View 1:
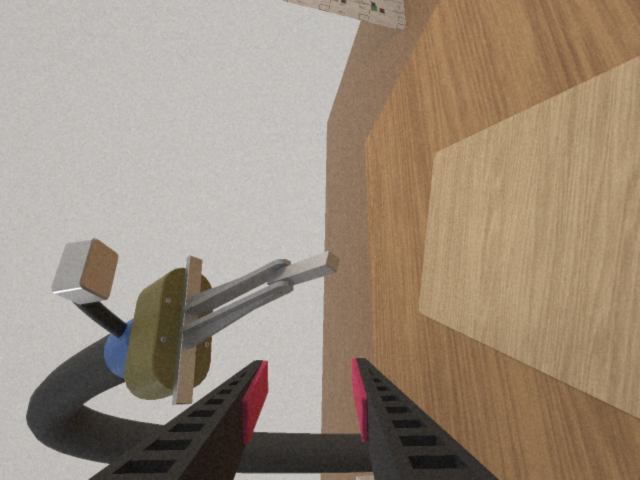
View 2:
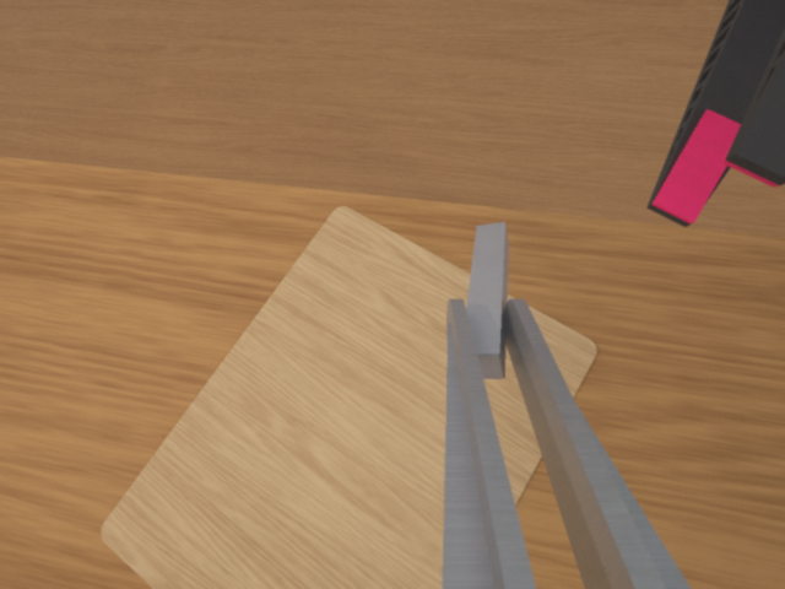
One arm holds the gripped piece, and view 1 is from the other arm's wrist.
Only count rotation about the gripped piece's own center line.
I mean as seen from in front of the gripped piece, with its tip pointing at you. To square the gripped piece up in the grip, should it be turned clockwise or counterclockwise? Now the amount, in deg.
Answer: 16.7 degrees counterclockwise
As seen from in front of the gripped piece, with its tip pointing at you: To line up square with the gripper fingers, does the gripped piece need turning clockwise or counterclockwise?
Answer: Counterclockwise
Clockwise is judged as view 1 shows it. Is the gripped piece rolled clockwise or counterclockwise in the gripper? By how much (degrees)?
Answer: 16.7 degrees clockwise
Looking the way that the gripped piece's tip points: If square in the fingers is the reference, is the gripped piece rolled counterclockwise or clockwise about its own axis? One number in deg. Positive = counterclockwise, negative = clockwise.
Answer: 16.7
